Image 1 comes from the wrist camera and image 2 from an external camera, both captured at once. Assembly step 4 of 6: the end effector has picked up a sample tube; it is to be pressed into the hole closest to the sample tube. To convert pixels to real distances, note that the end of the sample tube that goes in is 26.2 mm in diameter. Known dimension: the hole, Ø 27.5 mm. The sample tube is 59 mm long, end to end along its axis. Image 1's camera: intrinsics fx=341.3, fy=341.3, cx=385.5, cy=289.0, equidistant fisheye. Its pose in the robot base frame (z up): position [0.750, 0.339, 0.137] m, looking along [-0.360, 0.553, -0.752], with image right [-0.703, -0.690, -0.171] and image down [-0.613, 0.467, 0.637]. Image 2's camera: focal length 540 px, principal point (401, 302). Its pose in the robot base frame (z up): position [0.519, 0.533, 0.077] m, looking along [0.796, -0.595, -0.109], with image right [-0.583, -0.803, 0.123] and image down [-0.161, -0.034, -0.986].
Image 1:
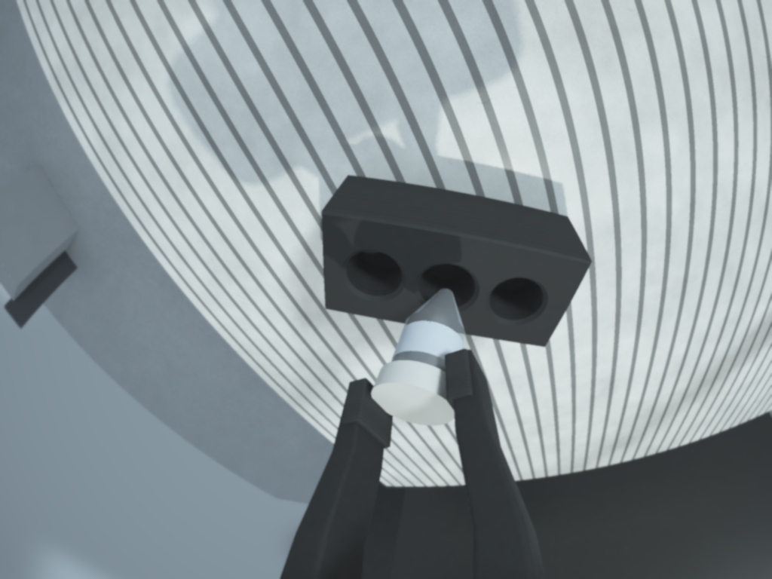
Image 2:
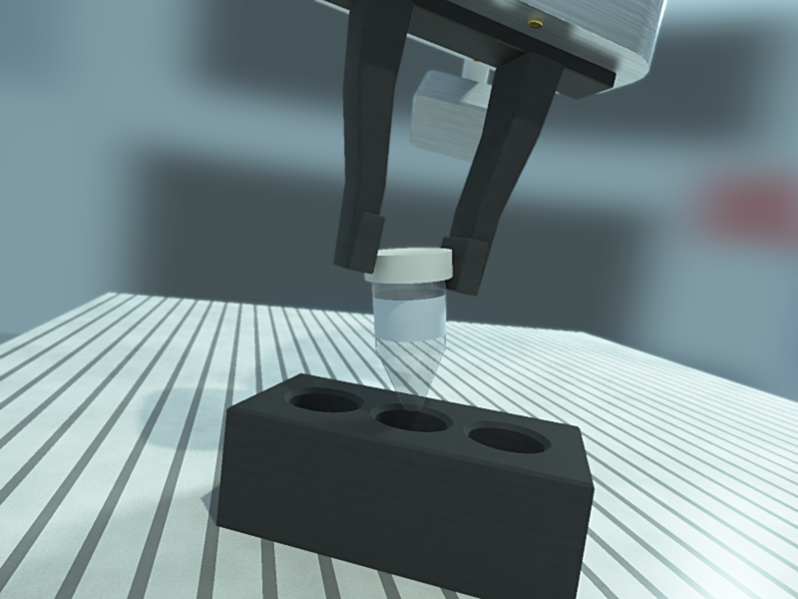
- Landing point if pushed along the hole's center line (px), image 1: (446, 289)
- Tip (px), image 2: (412, 408)
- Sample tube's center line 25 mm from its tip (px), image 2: (410, 343)
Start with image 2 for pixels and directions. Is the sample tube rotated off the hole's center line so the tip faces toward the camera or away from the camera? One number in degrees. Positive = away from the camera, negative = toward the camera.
4.3
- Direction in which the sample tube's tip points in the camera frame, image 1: [0.31, -0.68, 0.66]
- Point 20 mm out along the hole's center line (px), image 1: (444, 319)
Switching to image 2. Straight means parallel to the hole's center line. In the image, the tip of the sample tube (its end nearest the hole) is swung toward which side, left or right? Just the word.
right
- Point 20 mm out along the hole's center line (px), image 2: (418, 365)
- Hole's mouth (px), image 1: (446, 289)
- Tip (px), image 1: (445, 293)
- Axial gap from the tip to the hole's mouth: 3.3 mm
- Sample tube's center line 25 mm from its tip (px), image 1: (434, 335)
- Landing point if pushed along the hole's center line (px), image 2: (411, 416)
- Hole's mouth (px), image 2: (412, 416)
